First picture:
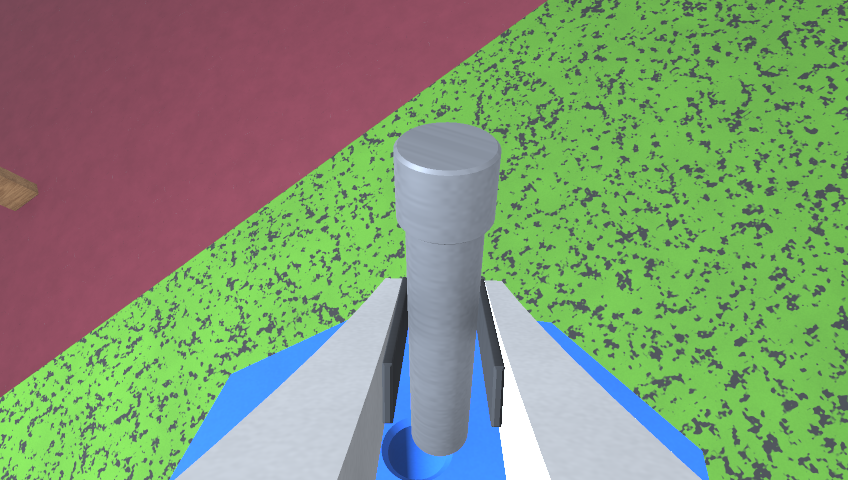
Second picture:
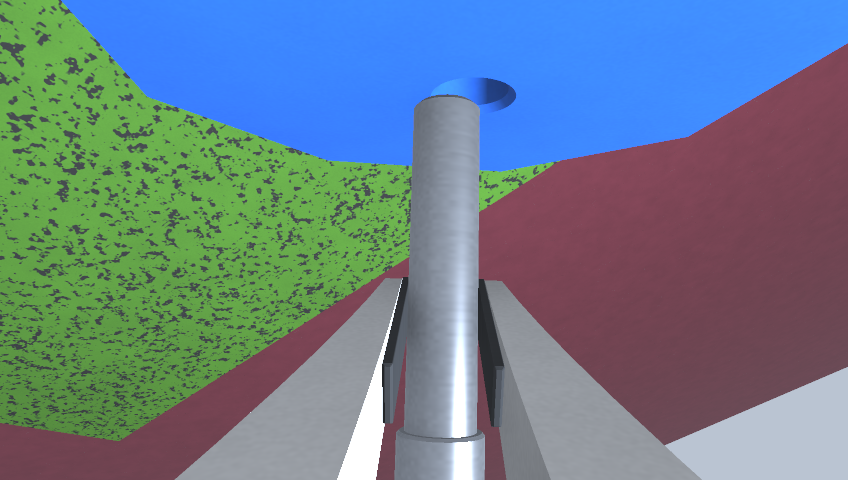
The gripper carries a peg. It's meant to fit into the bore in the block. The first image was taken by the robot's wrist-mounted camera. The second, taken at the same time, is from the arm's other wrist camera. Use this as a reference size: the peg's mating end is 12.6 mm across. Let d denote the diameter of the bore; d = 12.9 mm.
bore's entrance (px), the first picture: [417, 447]
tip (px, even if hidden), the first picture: [439, 432]
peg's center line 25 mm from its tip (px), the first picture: [441, 359]
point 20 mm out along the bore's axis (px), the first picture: [416, 391]
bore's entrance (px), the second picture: [473, 97]
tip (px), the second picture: [446, 106]
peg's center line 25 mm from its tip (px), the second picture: [444, 235]
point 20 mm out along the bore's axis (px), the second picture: [471, 203]
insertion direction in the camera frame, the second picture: [0.03, -0.98, 0.17]
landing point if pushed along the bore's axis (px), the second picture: [446, 105]
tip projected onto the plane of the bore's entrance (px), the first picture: [439, 432]

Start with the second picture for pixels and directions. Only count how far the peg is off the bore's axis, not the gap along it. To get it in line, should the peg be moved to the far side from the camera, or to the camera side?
To the camera side, 3.7 mm.

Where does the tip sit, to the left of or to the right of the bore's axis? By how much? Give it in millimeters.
4.9 mm left

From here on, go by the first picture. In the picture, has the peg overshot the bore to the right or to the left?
It has overshot to the right.

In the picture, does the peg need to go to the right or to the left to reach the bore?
It needs to go to the left.
